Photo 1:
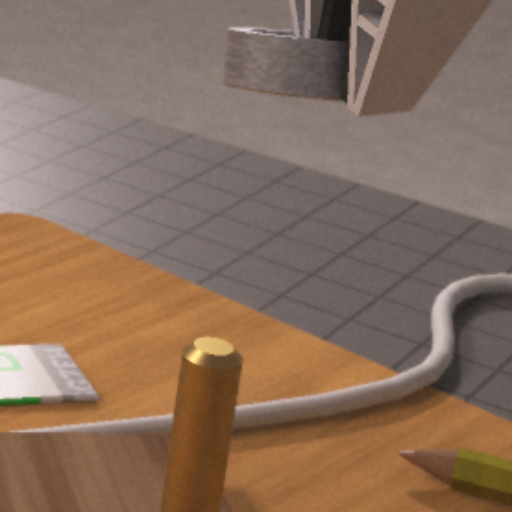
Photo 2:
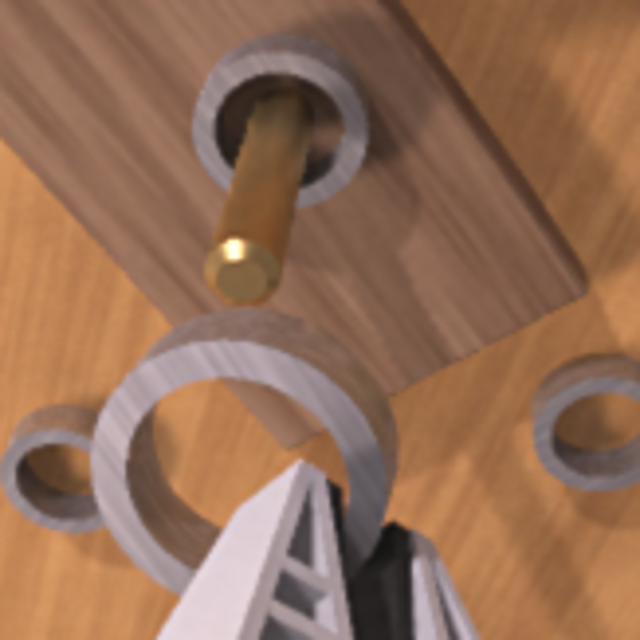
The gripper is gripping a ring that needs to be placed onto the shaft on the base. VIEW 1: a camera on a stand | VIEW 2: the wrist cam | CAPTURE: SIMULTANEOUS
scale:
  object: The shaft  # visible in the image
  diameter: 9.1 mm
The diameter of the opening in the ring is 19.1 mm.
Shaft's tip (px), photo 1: (214, 346)
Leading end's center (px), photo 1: (310, 92)
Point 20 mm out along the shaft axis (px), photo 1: (231, 224)
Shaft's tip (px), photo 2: (240, 280)
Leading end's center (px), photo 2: (256, 443)
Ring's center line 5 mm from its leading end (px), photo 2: (244, 467)
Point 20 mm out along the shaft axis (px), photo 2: (216, 376)
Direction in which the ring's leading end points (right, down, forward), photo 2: [0.16, -0.53, 0.83]
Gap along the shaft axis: 40 mm
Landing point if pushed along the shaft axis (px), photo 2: (298, 229)
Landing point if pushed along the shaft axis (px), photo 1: (271, 341)

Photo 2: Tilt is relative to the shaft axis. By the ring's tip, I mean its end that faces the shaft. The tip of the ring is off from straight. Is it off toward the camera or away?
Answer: away

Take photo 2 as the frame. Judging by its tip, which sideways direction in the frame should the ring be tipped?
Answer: Left

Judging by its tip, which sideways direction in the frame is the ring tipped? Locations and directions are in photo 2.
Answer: Right

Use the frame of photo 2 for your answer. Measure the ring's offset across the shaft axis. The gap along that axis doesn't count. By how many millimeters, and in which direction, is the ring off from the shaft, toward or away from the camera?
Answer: 8 mm toward the camera
